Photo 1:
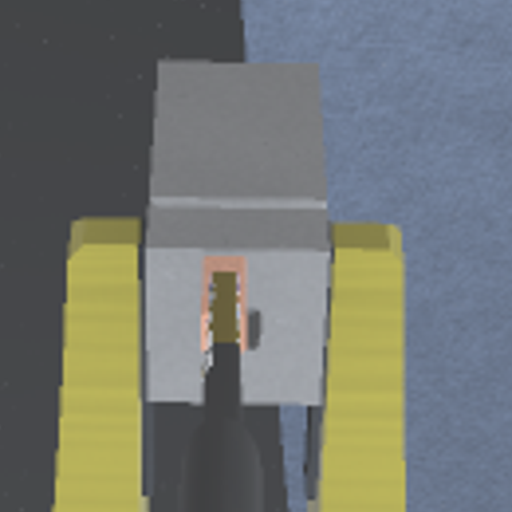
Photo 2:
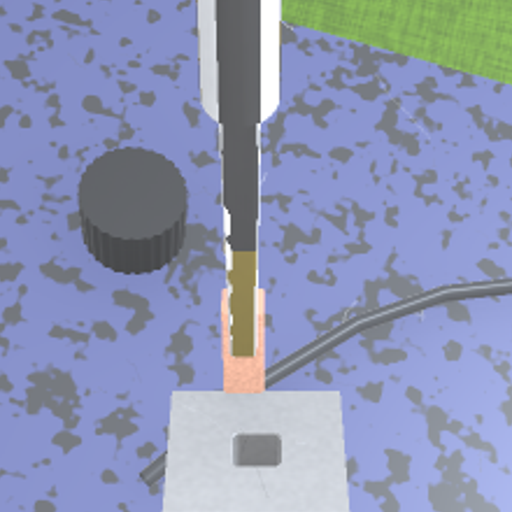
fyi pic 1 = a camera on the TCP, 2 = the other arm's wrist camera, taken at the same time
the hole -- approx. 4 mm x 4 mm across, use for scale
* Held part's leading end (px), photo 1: [224, 274]
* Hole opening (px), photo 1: [235, 329]
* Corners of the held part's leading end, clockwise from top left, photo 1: [203, 254], [246, 255], [245, 293], [202, 292]
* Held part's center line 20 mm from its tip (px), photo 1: [221, 417]
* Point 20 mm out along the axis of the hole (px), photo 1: [234, 472]
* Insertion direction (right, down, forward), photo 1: [0.02, -0.71, 0.70]
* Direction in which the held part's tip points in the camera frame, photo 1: [0.02, -0.71, 0.70]
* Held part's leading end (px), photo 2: [243, 380]
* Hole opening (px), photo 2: [255, 449]
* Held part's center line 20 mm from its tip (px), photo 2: [241, 180]
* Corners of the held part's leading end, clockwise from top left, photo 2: [224, 368], [263, 367], [264, 393], [223, 394]
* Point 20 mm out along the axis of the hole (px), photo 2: [255, 252]
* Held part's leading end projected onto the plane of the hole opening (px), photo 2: [244, 398]
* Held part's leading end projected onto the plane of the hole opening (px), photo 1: [224, 260]
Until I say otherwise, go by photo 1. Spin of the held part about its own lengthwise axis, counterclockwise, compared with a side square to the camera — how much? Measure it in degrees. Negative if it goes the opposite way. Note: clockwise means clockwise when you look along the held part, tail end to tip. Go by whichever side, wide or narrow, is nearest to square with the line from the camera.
0
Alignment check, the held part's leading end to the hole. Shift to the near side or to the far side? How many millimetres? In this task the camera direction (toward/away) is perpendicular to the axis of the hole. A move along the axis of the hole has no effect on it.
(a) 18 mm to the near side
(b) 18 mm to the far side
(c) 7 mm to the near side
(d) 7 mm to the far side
d
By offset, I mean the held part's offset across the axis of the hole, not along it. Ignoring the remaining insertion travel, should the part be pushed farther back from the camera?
Yes.
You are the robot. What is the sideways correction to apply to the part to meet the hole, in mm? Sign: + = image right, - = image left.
+1 mm
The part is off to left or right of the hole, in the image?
Left
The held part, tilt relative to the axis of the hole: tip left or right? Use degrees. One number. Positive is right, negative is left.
0
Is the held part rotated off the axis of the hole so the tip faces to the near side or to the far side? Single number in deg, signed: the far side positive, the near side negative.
0
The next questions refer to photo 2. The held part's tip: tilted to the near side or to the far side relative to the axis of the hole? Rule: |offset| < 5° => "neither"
neither
